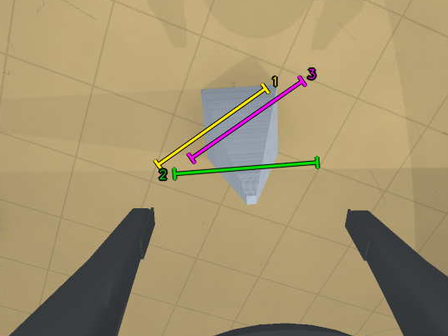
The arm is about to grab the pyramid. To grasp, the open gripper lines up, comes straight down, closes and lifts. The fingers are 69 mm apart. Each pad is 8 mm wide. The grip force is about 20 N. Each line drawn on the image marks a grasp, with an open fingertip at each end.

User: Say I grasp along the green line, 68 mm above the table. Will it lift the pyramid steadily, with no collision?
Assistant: Yes.
